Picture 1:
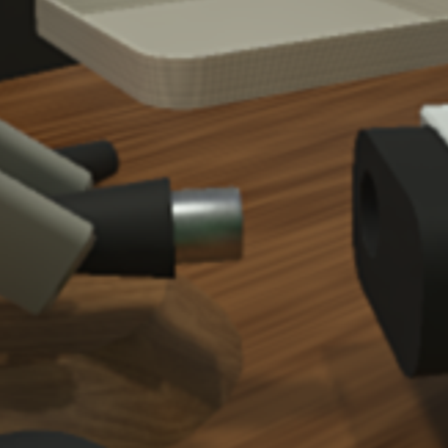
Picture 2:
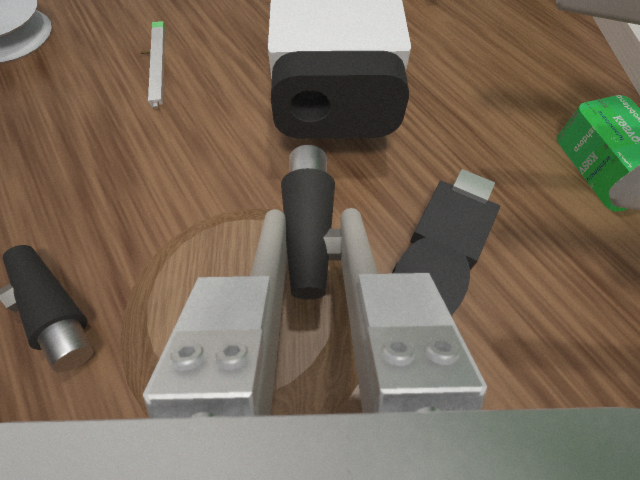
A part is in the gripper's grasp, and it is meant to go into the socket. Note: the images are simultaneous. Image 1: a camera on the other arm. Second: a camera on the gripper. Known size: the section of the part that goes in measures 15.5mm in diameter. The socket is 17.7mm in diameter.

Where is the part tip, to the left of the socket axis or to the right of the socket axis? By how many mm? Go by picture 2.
1 mm left
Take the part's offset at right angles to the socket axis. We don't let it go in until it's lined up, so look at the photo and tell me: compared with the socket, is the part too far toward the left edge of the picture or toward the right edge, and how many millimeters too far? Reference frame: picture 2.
Toward the left edge, 1 mm
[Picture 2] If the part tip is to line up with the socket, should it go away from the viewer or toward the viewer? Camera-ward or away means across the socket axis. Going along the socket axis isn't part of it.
Toward
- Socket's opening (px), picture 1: [369, 213]
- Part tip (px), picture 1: [239, 223]
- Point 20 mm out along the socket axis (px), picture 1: [276, 219]
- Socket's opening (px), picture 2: [310, 106]
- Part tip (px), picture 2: [308, 156]
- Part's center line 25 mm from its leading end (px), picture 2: [308, 207]
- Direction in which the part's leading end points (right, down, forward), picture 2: [-0.02, -0.88, 0.47]
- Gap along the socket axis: 28 mm
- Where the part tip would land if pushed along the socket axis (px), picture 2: [307, 108]
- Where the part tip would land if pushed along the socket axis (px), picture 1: [367, 215]
